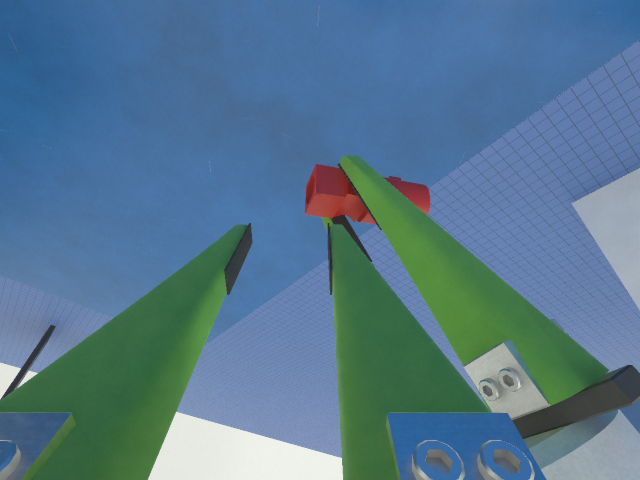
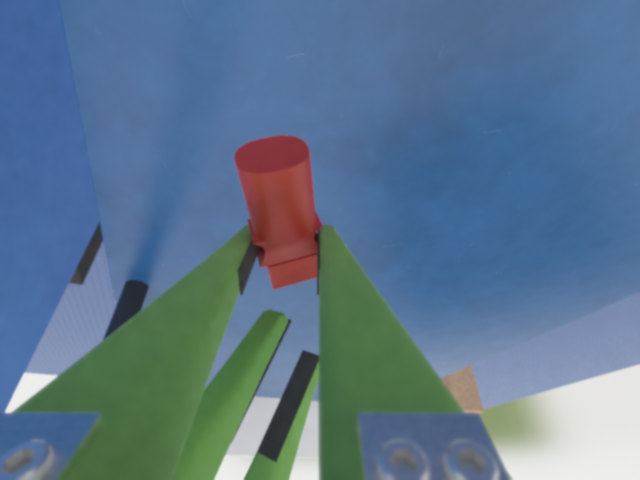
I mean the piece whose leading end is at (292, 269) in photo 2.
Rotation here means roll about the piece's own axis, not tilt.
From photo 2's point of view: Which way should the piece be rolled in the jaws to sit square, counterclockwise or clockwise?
clockwise
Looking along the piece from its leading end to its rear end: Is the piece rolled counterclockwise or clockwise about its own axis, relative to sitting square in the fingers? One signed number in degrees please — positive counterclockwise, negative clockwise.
-17
